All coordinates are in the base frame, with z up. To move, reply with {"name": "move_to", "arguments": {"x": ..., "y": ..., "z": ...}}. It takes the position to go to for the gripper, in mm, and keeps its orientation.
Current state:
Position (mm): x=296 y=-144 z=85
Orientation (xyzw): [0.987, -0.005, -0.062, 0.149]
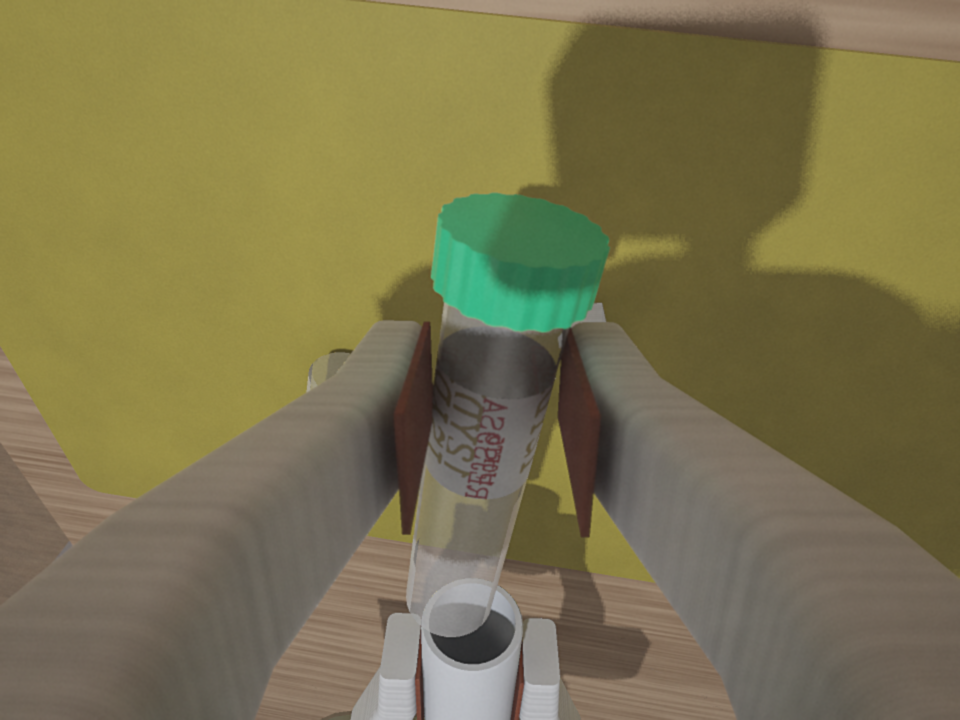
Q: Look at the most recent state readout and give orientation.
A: [0.987, -0.005, -0.062, 0.149]
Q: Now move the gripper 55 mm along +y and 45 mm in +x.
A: {"name": "move_to", "arguments": {"x": 341, "y": -89, "z": 85}}
